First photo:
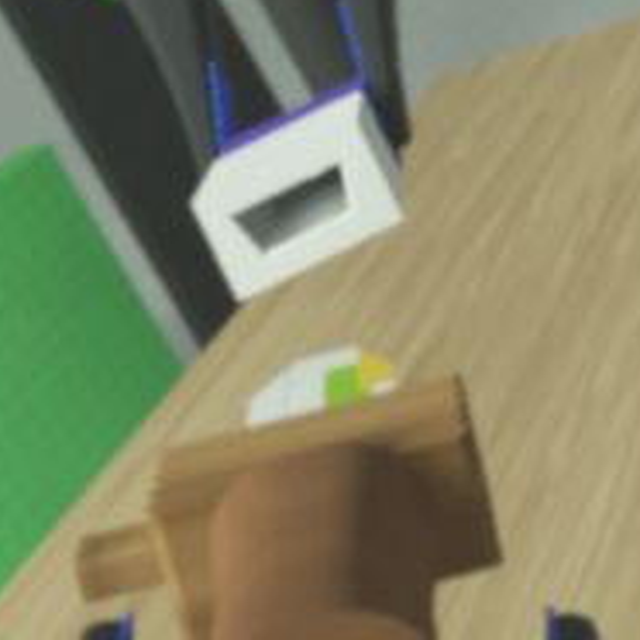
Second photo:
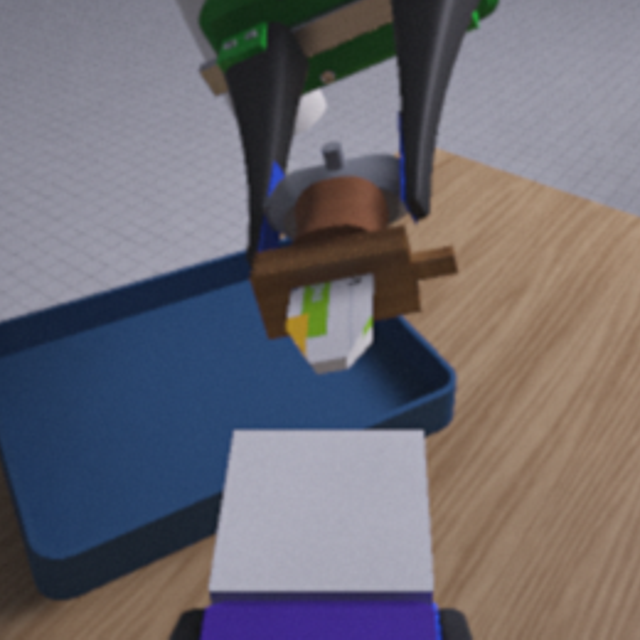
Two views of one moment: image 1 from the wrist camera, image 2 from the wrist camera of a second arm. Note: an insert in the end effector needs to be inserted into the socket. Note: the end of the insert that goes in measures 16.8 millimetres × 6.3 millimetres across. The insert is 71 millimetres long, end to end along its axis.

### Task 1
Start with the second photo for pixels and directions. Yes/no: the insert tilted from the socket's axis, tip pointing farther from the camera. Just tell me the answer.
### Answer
no
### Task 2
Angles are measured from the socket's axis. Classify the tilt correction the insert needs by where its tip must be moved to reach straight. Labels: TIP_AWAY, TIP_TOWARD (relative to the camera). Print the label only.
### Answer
TIP_AWAY
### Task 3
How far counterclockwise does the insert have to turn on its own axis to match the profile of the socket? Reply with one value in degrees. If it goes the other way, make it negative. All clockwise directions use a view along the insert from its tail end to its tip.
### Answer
13
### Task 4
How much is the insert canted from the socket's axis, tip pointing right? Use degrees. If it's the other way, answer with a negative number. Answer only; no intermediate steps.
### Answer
-1
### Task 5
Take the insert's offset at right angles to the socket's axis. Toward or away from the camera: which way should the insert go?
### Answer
Toward the camera
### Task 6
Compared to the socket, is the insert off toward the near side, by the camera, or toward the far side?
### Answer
Toward the far side, 11.4 mm.
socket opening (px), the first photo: (297, 211)
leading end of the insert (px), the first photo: (327, 364)
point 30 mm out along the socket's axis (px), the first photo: (277, 286)
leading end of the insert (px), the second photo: (330, 365)
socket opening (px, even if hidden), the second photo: (330, 467)
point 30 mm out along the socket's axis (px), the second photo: (336, 317)
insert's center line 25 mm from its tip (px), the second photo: (336, 285)
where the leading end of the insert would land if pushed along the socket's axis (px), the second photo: (323, 518)
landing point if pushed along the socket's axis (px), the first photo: (339, 276)
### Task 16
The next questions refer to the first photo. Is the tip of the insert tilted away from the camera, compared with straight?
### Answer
No
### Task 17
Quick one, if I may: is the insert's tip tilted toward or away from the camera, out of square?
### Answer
Toward
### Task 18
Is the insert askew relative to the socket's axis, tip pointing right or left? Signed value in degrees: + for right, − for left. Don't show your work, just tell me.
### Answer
-4
